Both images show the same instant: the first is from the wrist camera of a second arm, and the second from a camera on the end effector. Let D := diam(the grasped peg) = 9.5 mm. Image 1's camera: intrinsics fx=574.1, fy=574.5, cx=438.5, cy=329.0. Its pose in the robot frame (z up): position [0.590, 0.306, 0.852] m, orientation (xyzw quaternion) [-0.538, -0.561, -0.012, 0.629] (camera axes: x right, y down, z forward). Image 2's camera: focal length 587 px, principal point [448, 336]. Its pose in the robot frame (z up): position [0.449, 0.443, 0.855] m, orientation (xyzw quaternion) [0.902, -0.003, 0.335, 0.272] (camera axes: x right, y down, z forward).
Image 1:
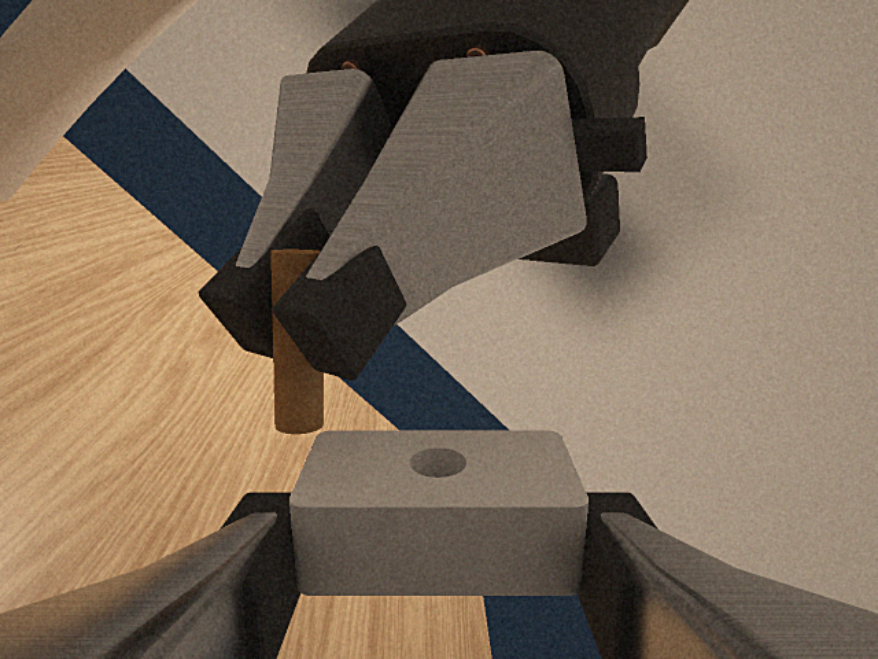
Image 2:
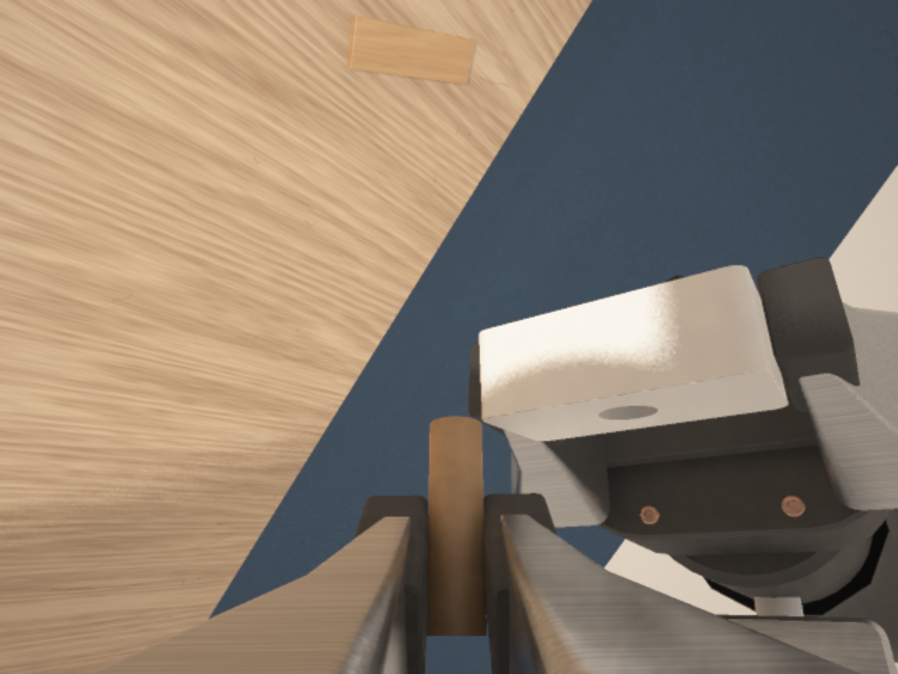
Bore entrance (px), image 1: [437, 462]
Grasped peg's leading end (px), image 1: [299, 425]
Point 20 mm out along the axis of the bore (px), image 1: [437, 356]
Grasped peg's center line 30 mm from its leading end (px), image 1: [297, 275]
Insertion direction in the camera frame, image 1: [0.00, 0.95, 0.30]
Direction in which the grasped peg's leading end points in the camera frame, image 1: [-0.04, 0.98, 0.21]
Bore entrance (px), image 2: [627, 413]
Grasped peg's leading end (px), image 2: [455, 425]
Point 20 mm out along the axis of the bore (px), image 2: [643, 532]
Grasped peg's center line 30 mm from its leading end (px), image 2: [456, 605]
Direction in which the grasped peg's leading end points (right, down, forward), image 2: [0.00, -0.89, 0.46]
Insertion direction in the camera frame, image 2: [-0.02, -0.93, 0.37]
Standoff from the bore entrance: 1 mm
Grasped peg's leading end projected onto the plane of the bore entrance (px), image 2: [455, 421]
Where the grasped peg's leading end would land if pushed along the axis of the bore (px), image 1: [299, 427]
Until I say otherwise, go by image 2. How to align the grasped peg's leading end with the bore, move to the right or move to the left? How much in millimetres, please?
Right, 31 mm
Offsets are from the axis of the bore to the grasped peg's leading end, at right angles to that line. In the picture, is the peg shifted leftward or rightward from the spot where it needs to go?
It's shifted leftward.
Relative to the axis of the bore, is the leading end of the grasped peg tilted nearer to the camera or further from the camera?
Further
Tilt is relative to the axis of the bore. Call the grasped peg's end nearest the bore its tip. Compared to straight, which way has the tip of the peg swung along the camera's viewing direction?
Away from the camera
